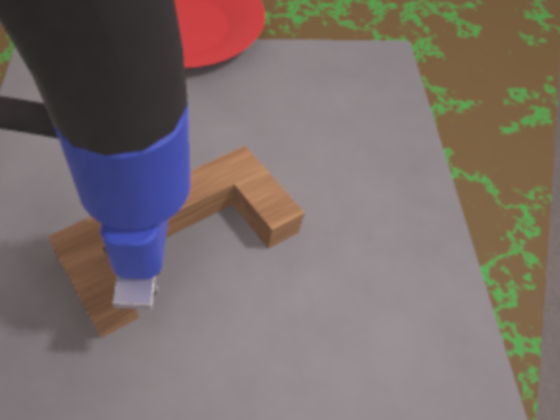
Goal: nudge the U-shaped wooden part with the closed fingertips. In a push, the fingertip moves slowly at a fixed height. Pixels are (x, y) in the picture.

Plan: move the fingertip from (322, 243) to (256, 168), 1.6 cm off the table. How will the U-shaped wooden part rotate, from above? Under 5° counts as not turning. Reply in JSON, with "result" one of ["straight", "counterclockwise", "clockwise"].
{"result": "counterclockwise"}
